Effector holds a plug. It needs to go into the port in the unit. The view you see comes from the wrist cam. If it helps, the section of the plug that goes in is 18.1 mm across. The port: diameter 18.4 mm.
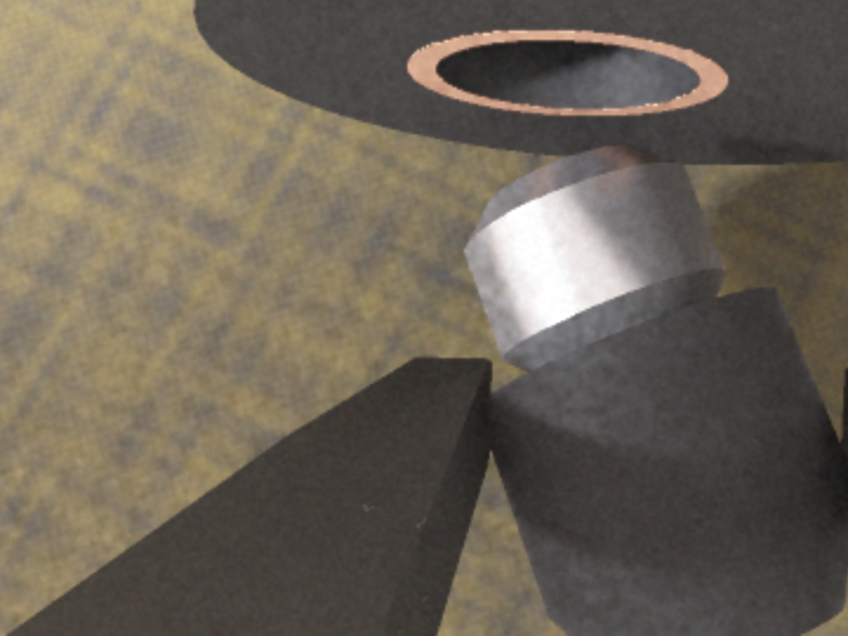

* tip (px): [564, 180]
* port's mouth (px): [568, 77]
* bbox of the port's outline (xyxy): [435, 39, 700, 109]
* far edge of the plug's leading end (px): [565, 199]
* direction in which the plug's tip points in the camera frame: [-0.37, -0.89, 0.28]
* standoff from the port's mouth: 5 mm
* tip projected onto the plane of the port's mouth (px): [567, 121]
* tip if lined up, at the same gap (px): [565, 142]

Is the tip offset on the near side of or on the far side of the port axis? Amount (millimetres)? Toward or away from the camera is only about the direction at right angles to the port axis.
far side, 13 mm

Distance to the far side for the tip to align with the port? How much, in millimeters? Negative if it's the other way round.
-13

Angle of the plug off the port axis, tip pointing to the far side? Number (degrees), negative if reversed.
4

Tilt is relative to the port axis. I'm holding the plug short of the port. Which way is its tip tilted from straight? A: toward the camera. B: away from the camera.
B
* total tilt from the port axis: 23°
